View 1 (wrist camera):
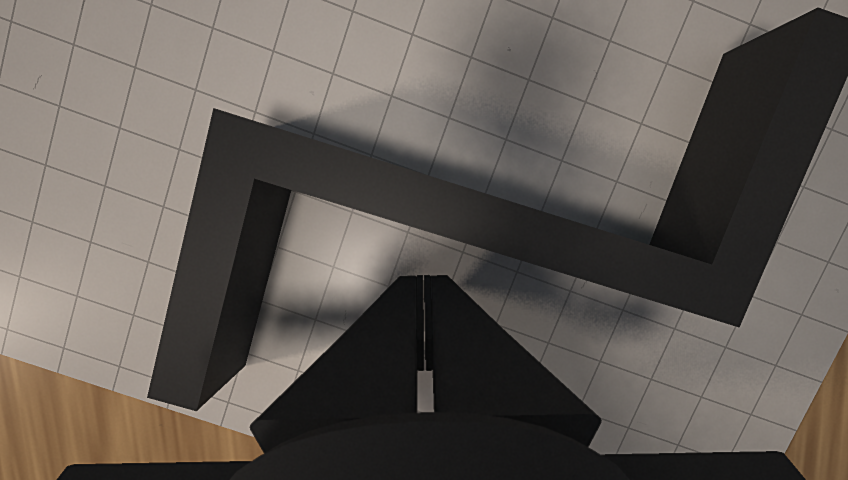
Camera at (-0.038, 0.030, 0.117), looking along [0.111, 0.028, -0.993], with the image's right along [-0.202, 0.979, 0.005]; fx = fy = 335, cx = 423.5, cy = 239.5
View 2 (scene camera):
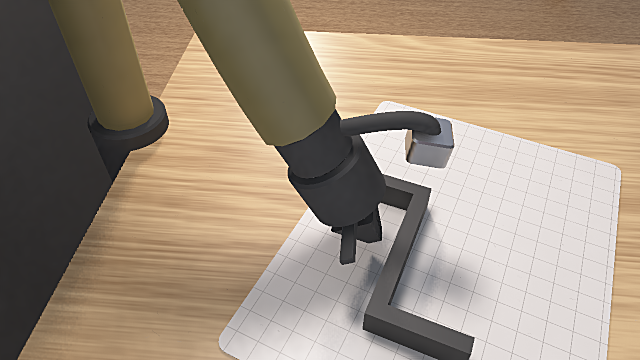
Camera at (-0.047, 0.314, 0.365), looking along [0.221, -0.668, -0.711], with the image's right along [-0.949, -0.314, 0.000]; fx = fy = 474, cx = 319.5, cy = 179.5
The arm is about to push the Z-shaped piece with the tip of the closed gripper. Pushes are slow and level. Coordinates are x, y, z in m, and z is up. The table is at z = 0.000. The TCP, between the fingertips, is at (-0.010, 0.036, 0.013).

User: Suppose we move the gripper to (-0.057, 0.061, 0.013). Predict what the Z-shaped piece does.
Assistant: It slides along with almost no turn.

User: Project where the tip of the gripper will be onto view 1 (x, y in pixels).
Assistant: (534, 160)

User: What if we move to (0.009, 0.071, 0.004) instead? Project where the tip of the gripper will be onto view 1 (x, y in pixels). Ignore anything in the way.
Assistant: (508, 354)
